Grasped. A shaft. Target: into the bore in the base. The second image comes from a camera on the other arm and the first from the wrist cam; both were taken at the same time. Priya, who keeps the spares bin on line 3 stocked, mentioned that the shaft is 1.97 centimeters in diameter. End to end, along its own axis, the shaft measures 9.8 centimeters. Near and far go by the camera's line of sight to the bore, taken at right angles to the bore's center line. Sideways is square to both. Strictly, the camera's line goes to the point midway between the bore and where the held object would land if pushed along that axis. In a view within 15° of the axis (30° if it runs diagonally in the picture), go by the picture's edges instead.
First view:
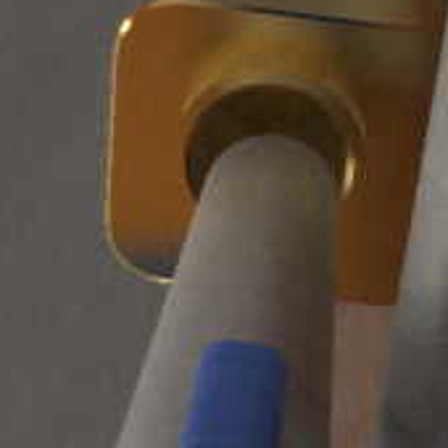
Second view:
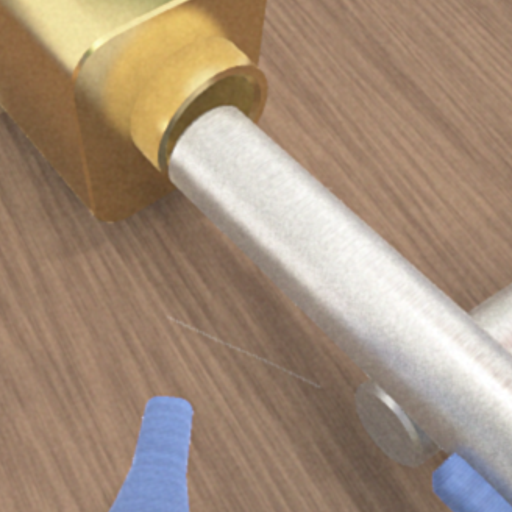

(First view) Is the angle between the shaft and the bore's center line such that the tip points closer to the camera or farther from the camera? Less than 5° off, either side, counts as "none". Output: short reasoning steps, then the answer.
If it were straight, the shaft would be seen about 23° from end-on
It's seen about 21° from end-on
Its rear end leans 23 - 21 = 2° closer to the camera, so its tip points farther from the camera
Answer: none
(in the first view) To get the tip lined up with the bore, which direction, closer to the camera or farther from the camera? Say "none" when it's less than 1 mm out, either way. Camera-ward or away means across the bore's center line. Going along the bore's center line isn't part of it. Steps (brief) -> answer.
The first view: tip at (271, 197), bore at (268, 165)
The second view: tip at (202, 144), bore at (214, 126)
Let g be the gap along the axis, d the offset away from the first view's camera, and s the offset to the right in the first view
s ≈ 1.1 mm
In the first view it looks 4.5 mm out along the axis: 0.37 g + 0.93 d - 0.01 s = 4.5
In the second view it looks 0.7 mm out along the axis: 0.86 g - 0.27 d + 0.43 s = 0.7
Solving: g = 1.6 mm, d = 4.2 mm
Answer: Closer
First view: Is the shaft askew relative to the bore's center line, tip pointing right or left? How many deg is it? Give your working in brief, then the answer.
Tip at (271, 197)
30 mm back along its center line: (256, 281)
If it were straight, that would be at (258, 290)
The difference has a component of 3.3 px left
At about 8.07 px/mm, that's 3.3 / 8.07 = 0.4 mm
Its rear end leans asin(0.4 / 30) = 1° that way, so its tip points right
Answer: Right, 1°
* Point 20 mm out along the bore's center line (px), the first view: (260, 220)
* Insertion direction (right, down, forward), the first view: [0.01, -0.43, 0.90]
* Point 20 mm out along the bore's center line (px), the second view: (277, 190)
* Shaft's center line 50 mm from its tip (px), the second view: (381, 312)
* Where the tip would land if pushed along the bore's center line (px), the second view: (197, 139)
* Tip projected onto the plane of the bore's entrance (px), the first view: (272, 192)
